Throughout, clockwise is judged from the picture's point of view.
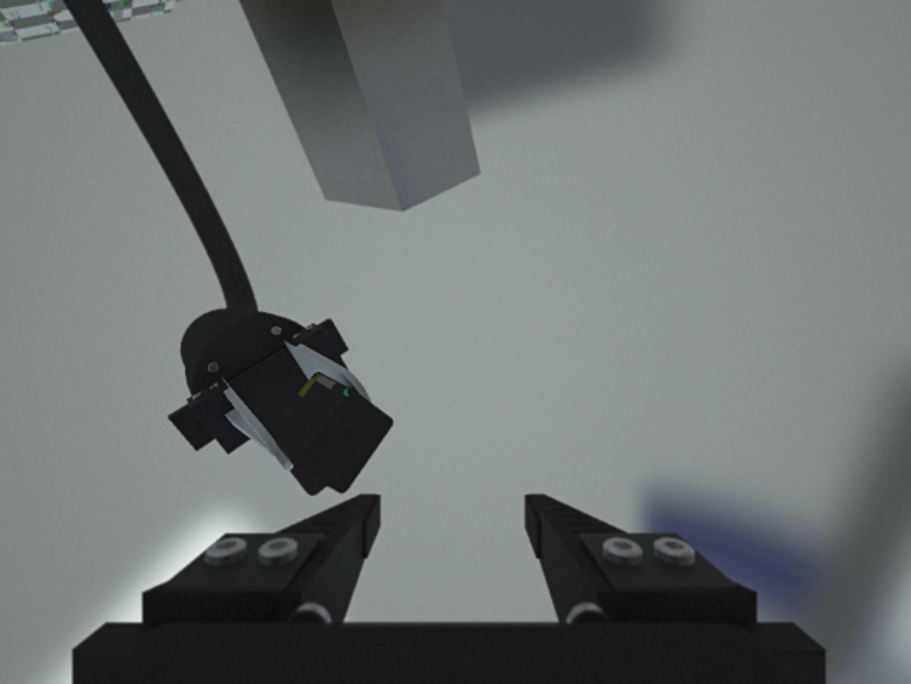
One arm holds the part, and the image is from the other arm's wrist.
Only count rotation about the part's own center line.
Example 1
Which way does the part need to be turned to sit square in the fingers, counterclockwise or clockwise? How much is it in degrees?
20° clockwise

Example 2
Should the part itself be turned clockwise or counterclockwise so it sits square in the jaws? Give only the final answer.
Clockwise
